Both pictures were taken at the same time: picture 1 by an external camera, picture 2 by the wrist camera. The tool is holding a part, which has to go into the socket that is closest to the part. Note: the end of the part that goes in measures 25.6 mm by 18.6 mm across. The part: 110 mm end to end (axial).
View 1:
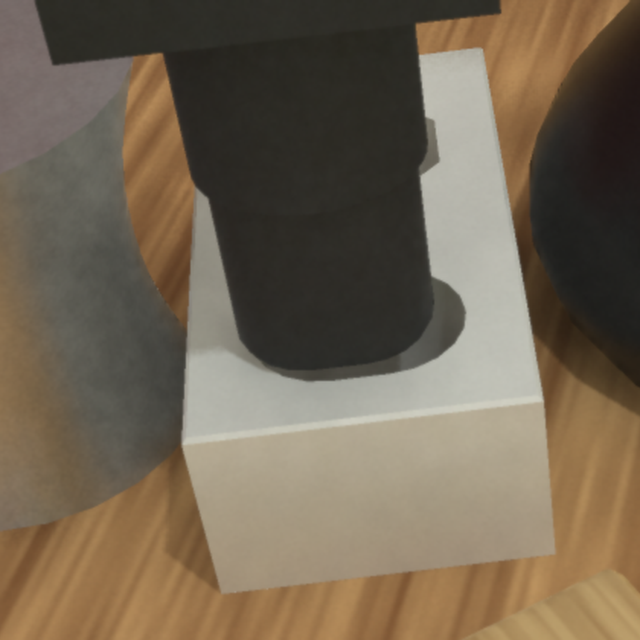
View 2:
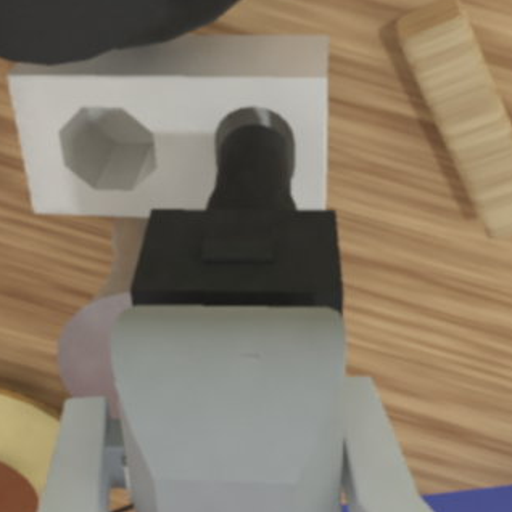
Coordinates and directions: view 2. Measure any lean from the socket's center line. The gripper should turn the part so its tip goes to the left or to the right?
So the tip goes to the right.
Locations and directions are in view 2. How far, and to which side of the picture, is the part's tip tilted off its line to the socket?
3° to the left
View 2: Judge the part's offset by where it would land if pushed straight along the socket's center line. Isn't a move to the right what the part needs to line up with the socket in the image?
No
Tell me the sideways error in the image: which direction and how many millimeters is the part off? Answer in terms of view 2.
Right, 0.7 mm
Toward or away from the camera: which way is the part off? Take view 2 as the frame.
Away from the camera
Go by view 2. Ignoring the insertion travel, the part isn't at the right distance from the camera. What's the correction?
Bring it closer to the camera.
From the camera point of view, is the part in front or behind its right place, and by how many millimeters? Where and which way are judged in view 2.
Behind, 2.6 mm
